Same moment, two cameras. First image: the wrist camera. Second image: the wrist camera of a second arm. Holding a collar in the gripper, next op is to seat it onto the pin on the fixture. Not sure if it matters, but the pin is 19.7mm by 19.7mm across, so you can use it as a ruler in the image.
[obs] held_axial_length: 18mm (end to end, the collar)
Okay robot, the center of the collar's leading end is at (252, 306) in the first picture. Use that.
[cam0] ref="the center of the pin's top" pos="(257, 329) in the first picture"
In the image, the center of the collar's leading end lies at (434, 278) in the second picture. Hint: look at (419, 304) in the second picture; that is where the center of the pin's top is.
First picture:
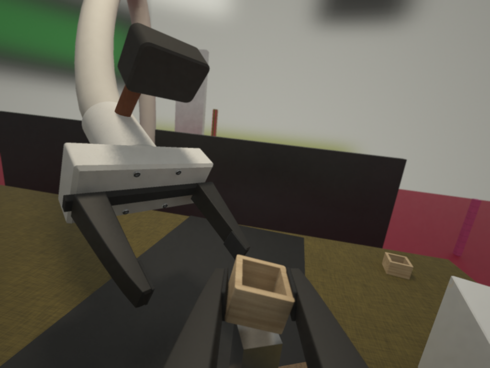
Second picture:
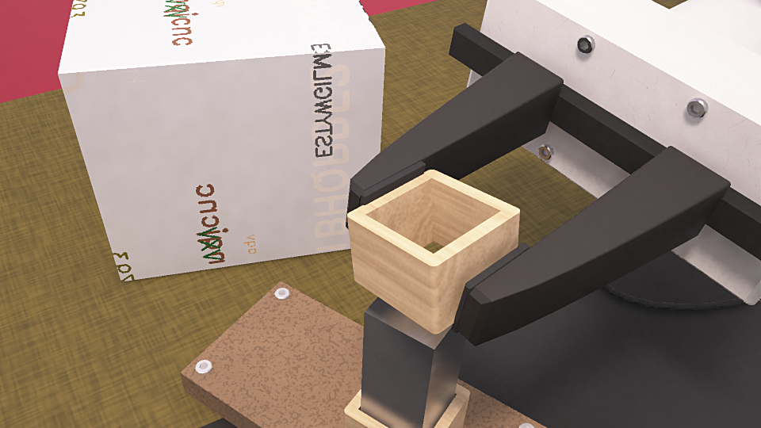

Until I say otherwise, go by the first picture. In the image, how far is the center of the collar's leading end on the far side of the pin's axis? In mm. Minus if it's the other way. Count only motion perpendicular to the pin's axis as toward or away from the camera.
0.0

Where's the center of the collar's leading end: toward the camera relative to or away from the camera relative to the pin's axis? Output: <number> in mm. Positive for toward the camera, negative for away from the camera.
0.0

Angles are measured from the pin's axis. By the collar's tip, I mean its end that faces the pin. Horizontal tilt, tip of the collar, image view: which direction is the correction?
Right

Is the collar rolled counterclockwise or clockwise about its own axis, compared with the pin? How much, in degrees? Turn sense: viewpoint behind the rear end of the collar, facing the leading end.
14 degrees clockwise

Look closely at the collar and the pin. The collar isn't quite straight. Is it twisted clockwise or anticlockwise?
clockwise
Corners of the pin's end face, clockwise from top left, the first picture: (234, 316), (268, 312), (282, 343), (243, 349)
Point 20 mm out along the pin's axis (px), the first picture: (262, 296)
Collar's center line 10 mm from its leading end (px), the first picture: (258, 289)
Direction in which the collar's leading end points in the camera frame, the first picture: [-0.27, 0.93, 0.24]
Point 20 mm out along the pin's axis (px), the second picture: (426, 246)
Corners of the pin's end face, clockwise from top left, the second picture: (406, 265), (473, 297), (434, 349), (364, 311)
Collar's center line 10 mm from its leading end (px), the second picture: (433, 243)
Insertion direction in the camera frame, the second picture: [-0.04, 0.76, 0.65]
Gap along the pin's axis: 13.1 mm
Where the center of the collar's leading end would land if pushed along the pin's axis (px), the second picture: (429, 315)
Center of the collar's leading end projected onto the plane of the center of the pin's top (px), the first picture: (249, 327)

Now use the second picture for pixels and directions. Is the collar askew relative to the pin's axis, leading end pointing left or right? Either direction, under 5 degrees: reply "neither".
Right
